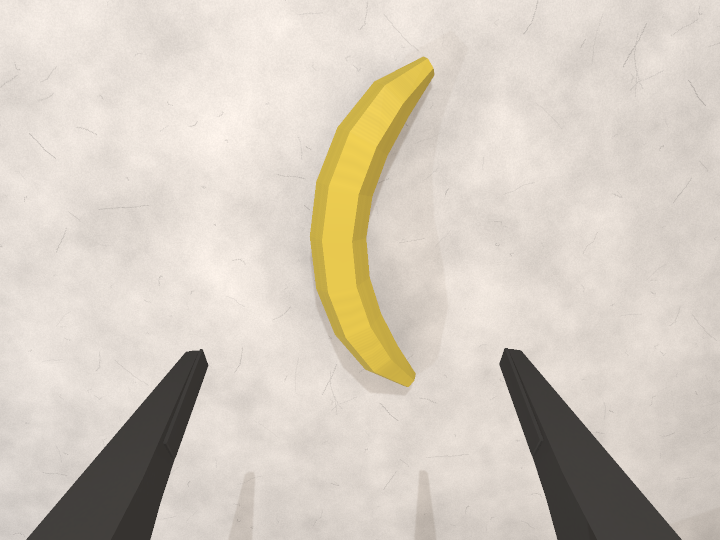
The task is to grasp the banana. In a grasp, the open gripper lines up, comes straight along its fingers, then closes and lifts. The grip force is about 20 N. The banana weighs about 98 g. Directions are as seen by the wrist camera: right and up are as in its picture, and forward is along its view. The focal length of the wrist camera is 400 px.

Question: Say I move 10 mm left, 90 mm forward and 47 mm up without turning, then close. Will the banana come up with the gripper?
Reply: Yes
